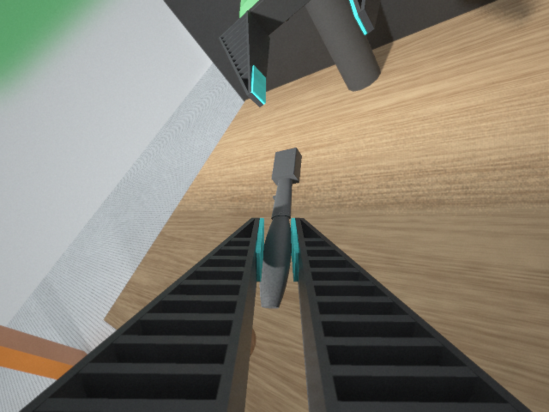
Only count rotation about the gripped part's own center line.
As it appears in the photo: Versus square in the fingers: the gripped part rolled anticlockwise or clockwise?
Anticlockwise

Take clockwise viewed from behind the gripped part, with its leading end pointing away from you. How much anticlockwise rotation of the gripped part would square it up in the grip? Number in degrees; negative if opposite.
-26

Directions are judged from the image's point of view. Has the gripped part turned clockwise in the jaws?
No
